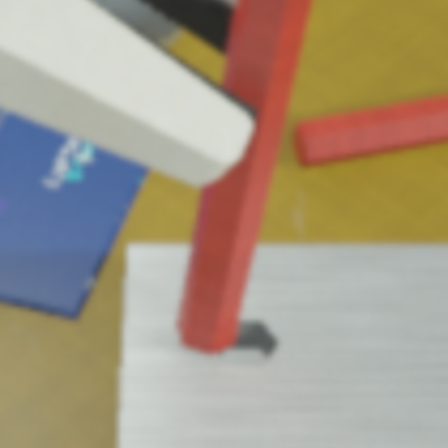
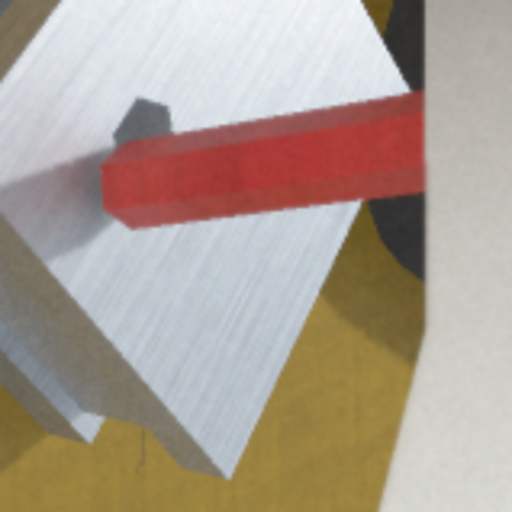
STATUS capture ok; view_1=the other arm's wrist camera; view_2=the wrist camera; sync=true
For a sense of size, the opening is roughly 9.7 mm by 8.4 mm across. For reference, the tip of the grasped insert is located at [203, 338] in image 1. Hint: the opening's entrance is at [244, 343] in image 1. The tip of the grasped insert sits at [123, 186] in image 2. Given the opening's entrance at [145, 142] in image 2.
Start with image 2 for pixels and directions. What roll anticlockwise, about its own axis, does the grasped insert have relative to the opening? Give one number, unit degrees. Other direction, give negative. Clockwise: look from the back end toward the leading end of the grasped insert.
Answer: -19

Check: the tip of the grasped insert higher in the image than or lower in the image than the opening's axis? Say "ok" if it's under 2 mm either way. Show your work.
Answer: Leading end at [123, 186], opening at [145, 142]
Gap along the axis ≈ 0.8 mm
Pushed straight in, it lands at [117, 185]
Its miss has a component of 45.5 px toward the bottom of the picture
Scale that way ≈ 10.42 px/mm
Offset = 45.5 / 10.42 = 4.4 mm
Answer: lower

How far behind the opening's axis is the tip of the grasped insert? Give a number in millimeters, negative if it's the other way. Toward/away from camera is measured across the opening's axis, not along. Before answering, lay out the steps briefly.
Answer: Image 2: leading end at [123, 186], opening at [145, 142]
Image 1: leading end at [203, 338], opening at [244, 343]
Let g be the gap along the axis, d the offset away from image 2's camera, and s the offset downward in image 2
s ≈ 4.4 mm
In image 2 it looks -1.6 mm out along the axis: 0.75 g + 0.66 d - 0.01 s = -1.6
In image 1 it looks 0.5 mm out along the axis: 0.65 g - 0.6 d - 0.46 s = 0.5
Solving: g = 0.8 mm, d = -3.3 mm
Answer: -3.3

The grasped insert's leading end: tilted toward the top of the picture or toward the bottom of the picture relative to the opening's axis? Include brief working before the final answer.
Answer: Leading end at [123, 186]
30 mm back along its center line: [388, 146]
If it were straight, that would be at [388, 215]
The difference has a component of 69.3 px toward the top of the picture
At about 12.03 px/mm, that's 69.3 / 12.03 = 5.8 mm
Its back end leans asin(5.8 / 30) = 11° that way, so its leading end points toward the bottom of the picture
Answer: down

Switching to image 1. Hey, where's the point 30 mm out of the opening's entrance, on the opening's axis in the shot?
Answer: [249, 178]

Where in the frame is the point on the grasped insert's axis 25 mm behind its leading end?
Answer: [234, 189]

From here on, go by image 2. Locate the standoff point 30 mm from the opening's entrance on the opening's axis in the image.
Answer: [404, 165]

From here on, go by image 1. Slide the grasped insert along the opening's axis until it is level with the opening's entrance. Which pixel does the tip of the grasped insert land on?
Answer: [203, 342]

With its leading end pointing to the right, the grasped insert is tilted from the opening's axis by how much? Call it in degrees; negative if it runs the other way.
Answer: -9

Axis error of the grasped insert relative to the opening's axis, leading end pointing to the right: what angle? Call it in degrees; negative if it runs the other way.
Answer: -9
